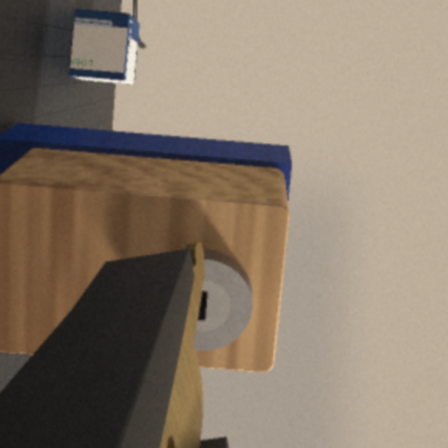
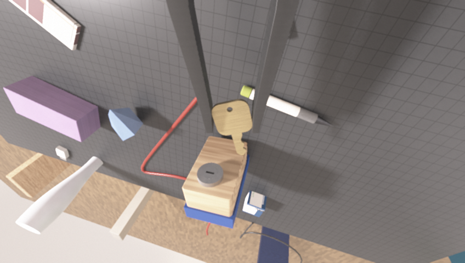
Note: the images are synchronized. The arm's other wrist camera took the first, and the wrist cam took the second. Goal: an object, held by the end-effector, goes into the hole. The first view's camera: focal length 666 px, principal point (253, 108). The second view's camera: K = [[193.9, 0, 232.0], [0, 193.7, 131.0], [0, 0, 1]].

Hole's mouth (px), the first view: (202, 305)
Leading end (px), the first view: (197, 247)
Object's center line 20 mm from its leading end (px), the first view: (183, 326)
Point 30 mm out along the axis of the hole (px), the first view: (191, 380)
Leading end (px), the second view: (242, 154)
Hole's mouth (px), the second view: (210, 172)
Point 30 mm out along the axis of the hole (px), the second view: (207, 150)
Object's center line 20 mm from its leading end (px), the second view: (237, 134)
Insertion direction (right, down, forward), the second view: [0.00, 0.76, 0.65]
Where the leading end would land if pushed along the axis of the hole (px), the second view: (241, 178)
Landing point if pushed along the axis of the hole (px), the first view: (208, 190)
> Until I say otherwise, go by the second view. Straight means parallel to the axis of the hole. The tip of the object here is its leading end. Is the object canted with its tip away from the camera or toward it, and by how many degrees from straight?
Tip toward the camera, 5°
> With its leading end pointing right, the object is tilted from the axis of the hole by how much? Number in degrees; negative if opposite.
13
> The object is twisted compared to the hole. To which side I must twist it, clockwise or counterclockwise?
Clockwise
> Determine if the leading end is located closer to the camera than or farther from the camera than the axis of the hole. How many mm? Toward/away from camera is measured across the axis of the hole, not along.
8.4 mm closer
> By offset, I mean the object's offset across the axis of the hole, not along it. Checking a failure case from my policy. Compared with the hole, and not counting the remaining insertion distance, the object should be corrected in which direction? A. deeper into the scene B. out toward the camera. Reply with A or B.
A
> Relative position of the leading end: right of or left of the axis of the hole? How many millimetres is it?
28.4 mm right
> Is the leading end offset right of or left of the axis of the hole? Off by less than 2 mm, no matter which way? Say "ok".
Right
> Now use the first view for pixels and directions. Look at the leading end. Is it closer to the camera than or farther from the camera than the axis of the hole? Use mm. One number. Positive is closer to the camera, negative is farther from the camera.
29.4
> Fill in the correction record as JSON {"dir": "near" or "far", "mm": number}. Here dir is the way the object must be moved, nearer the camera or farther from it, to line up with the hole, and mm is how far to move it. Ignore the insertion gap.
{"dir": "far", "mm": 29.4}
